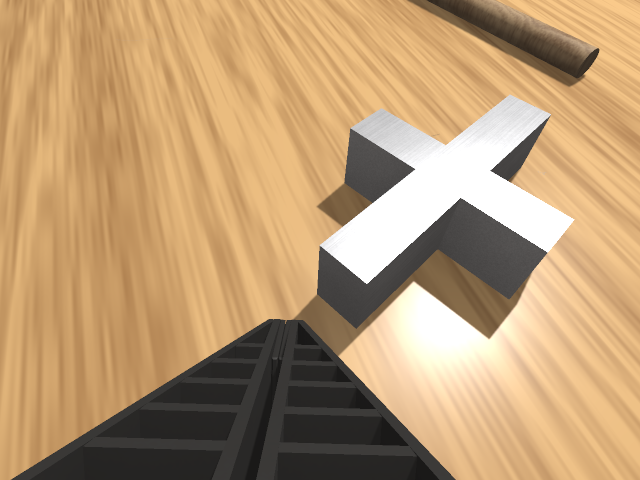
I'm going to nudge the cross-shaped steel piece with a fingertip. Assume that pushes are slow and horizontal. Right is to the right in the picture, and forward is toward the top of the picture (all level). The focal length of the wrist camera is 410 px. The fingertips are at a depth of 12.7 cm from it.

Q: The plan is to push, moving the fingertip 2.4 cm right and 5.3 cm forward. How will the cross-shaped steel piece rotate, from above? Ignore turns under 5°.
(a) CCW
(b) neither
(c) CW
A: c

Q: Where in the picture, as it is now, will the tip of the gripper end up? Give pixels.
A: [354, 214]

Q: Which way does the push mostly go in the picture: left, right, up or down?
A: up

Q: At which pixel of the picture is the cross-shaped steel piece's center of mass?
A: [441, 198]
